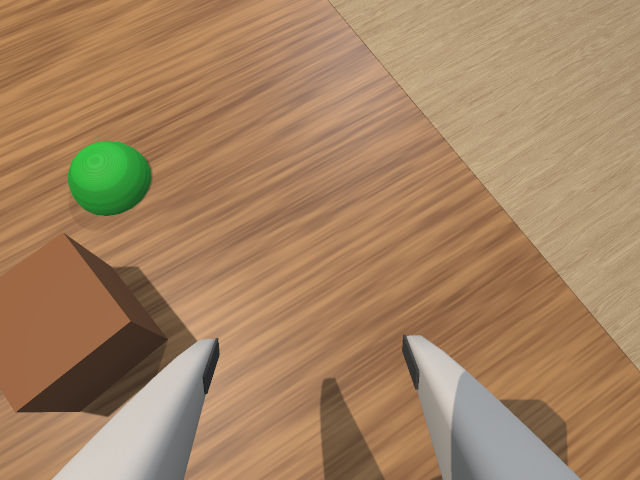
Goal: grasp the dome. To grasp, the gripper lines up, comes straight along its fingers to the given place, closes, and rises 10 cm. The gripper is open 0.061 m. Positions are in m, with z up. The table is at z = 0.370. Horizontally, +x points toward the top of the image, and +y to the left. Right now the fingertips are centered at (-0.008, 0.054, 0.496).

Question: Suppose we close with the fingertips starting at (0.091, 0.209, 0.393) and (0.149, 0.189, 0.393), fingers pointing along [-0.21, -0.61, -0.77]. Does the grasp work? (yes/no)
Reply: no
